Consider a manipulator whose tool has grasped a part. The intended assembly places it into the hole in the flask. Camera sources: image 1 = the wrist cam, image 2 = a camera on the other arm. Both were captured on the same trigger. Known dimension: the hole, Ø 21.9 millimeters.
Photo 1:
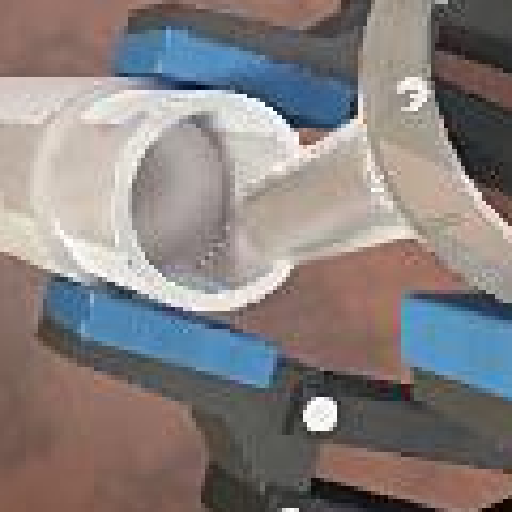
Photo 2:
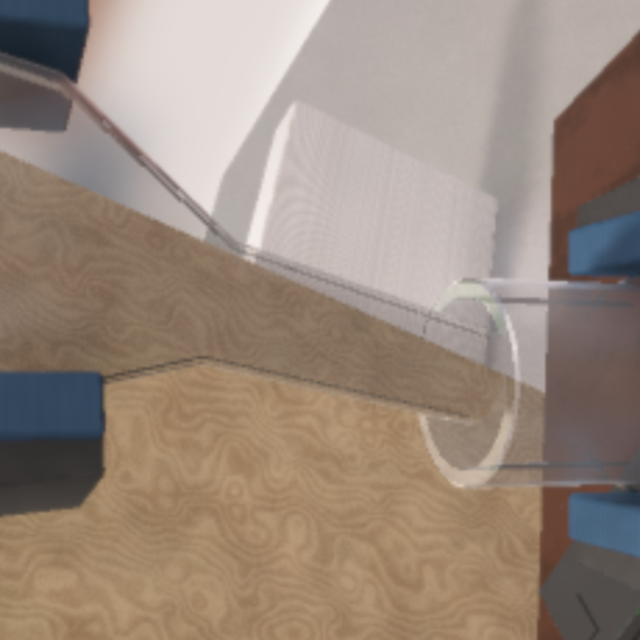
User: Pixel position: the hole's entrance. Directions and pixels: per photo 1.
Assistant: x=216, y=201
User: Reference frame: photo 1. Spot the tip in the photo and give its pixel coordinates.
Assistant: x=285, y=217
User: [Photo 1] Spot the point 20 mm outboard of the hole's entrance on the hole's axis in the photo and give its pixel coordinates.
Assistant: x=292, y=216
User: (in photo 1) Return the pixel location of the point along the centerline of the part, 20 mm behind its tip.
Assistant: x=364, y=184
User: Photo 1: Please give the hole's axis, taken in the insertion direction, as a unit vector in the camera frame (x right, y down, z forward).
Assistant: [-0.24, -0.03, 0.97]
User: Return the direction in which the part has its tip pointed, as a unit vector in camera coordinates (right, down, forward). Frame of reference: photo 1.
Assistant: [-0.23, 0.23, 0.95]
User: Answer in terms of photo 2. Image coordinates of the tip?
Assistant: x=482, y=378
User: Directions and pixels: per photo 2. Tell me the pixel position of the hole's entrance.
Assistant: x=461, y=383
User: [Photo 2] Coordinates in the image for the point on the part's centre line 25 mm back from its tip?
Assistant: x=282, y=321
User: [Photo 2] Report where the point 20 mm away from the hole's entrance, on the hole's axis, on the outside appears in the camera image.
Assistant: x=311, y=382
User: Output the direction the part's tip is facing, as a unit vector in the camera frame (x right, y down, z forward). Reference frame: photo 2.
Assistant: [0.94, 0.25, 0.23]
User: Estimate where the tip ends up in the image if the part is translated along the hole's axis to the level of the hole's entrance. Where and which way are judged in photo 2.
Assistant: x=494, y=378
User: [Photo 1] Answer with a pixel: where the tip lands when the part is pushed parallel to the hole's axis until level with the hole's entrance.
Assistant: x=279, y=216
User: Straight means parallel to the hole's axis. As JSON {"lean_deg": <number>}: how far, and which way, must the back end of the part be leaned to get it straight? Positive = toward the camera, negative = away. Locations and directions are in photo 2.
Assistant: {"lean_deg": 5}
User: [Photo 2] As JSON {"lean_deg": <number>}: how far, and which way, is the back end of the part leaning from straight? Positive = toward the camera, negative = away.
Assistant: {"lean_deg": -5}
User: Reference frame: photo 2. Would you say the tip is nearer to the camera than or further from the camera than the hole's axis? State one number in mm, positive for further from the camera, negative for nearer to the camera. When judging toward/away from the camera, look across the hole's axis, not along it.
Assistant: -8.3
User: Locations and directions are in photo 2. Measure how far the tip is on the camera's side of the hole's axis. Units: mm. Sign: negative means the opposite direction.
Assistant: 8.3
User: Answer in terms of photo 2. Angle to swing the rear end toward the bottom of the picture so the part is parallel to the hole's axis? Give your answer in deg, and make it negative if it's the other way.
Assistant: 14
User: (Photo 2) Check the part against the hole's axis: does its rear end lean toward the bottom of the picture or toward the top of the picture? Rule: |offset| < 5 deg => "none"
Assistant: up
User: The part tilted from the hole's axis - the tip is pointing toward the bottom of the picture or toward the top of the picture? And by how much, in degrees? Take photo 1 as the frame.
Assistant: down, 15 deg
